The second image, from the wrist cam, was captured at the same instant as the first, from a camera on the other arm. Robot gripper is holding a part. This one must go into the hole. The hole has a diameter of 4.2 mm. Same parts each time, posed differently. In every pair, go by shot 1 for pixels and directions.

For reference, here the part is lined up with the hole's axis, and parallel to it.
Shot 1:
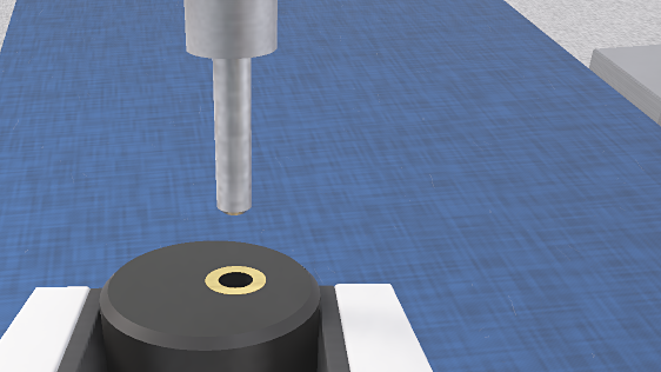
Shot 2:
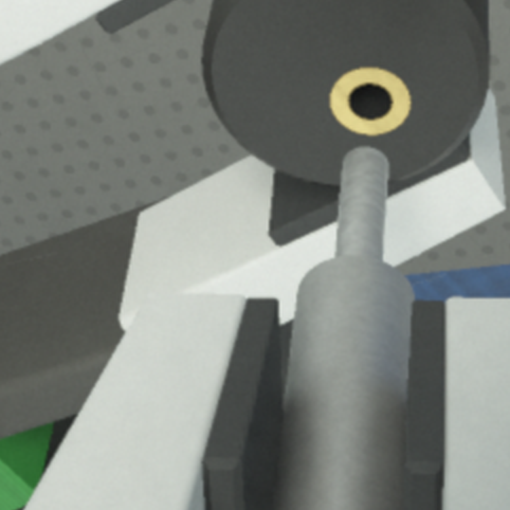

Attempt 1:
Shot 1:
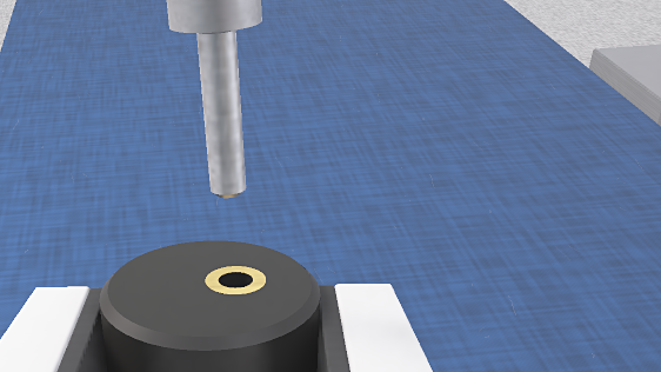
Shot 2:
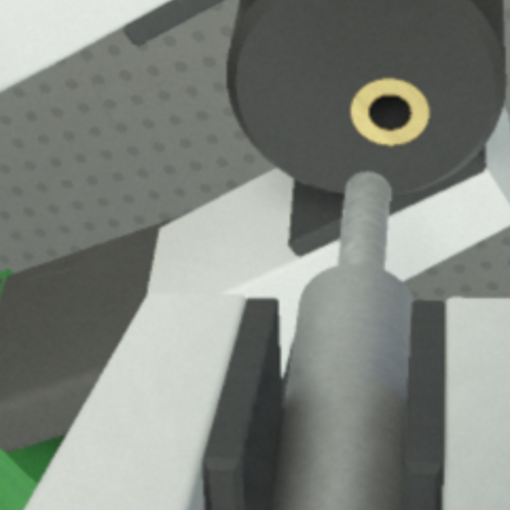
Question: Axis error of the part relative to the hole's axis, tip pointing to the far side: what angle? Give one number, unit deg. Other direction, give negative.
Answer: -2

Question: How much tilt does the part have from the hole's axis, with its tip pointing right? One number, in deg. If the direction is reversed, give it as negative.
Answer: +3

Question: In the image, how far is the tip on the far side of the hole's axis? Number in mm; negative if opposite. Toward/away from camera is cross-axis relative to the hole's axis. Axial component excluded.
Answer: -1
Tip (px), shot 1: [228, 193]
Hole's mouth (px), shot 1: [235, 280]
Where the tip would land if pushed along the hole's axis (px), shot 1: [230, 285]
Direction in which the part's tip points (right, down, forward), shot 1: [0.07, 0.86, 0.50]

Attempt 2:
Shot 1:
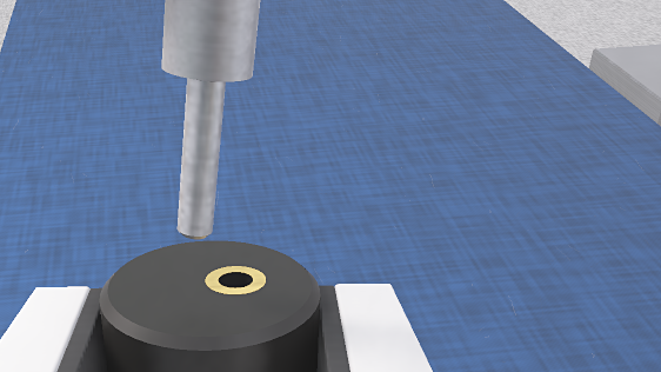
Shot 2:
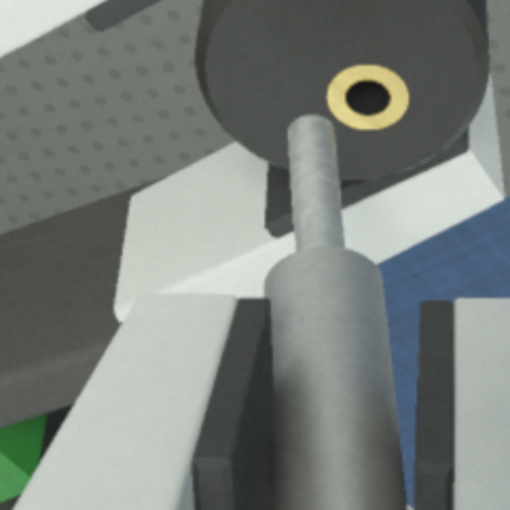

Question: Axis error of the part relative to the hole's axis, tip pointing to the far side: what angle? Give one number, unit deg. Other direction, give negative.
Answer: -3

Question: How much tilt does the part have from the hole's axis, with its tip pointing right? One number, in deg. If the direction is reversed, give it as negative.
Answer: -7

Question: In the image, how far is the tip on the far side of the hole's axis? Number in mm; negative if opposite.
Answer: -3
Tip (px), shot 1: [194, 234]
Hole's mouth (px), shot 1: [235, 280]
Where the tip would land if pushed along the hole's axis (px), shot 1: [197, 291]
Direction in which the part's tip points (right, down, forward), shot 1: [-0.09, 0.87, 0.48]

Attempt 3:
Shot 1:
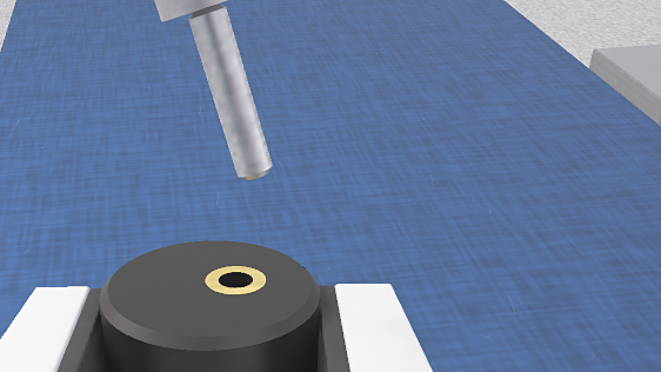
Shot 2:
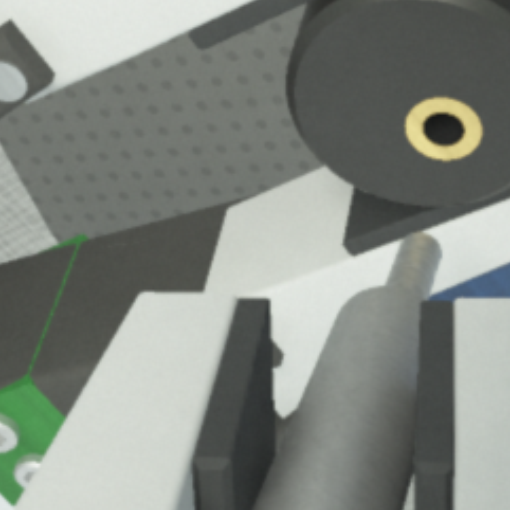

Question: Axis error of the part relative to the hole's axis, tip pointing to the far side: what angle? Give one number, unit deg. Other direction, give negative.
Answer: -8

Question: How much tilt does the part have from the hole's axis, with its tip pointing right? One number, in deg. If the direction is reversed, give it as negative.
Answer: +17

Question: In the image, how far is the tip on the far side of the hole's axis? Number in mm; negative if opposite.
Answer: -2
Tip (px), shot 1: [256, 175]
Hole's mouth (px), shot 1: [235, 280]
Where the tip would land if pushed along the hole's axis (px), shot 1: [256, 287]
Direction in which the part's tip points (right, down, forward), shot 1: [0.30, 0.88, 0.37]

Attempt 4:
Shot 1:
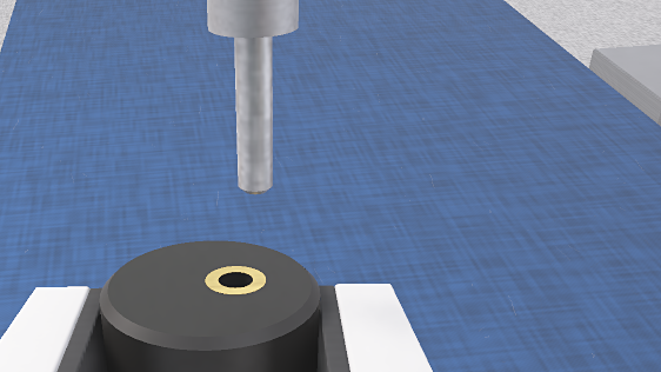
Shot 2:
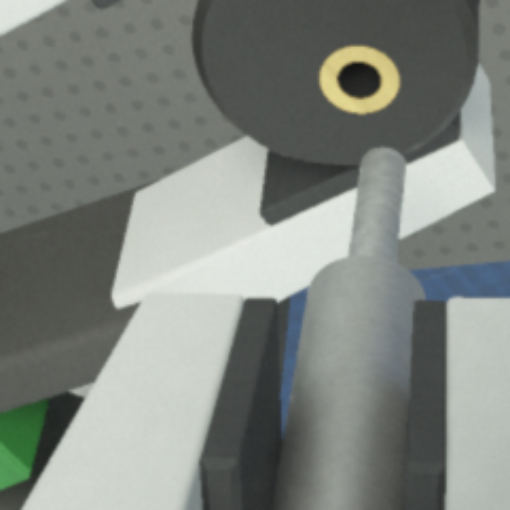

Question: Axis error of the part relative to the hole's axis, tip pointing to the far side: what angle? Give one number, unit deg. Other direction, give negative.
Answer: +1

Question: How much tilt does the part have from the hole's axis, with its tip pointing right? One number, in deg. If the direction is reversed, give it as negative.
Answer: +1

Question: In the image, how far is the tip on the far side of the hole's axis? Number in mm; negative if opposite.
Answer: +2
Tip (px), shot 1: [255, 189]
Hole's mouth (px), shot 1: [235, 280]
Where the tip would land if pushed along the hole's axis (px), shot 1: [255, 272]
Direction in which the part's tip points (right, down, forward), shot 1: [0.03, 0.84, 0.54]

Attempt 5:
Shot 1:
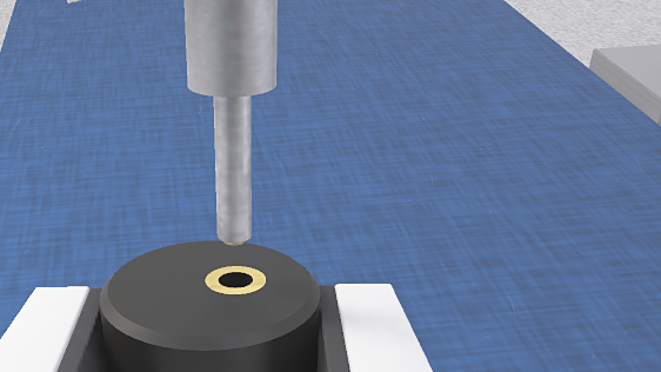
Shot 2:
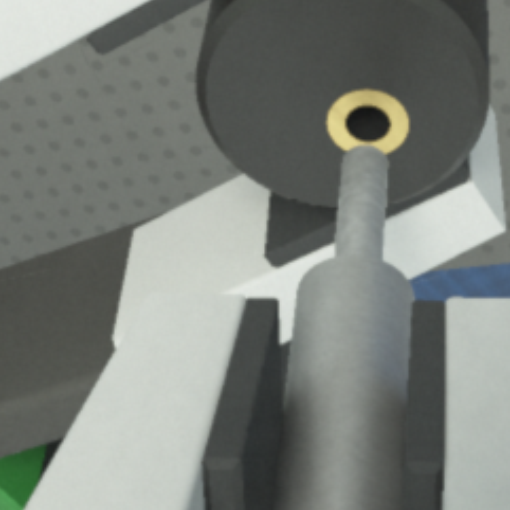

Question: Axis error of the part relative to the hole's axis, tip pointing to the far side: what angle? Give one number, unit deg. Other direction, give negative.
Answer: 0

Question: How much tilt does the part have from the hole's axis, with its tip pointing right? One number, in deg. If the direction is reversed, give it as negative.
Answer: 0

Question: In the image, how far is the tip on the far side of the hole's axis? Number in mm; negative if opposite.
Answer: 0
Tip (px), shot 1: [234, 240]
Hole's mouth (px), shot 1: [235, 280]
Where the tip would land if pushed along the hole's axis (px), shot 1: [235, 280]
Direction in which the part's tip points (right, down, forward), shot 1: [0.02, 0.85, 0.52]
